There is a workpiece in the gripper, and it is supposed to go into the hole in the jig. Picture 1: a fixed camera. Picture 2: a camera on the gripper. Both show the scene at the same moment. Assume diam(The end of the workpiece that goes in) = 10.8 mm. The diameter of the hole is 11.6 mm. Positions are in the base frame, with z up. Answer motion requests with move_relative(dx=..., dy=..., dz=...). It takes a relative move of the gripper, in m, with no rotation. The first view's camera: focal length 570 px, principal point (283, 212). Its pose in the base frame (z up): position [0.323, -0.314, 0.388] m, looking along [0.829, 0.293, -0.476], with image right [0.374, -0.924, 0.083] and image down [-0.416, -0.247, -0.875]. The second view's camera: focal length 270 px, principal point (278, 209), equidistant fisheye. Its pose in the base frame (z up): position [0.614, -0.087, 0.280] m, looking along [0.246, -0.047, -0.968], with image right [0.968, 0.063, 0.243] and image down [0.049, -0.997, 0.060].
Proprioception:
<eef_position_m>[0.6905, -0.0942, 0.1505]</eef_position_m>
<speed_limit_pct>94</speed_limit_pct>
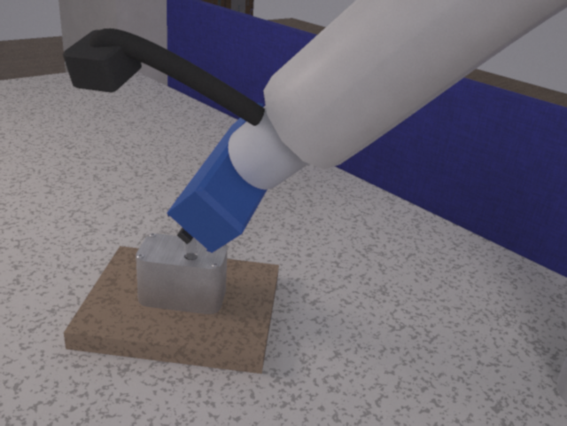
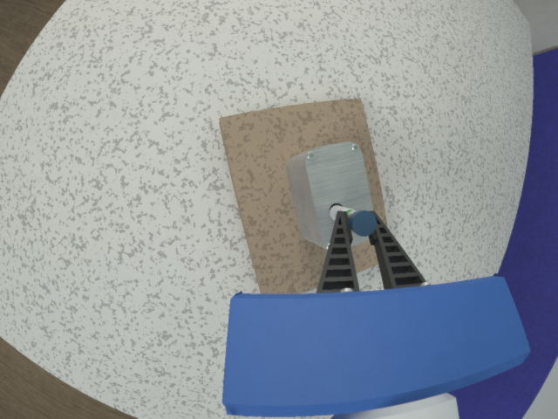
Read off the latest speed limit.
94%
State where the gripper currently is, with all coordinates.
[0.6905, -0.0942, 0.1505]
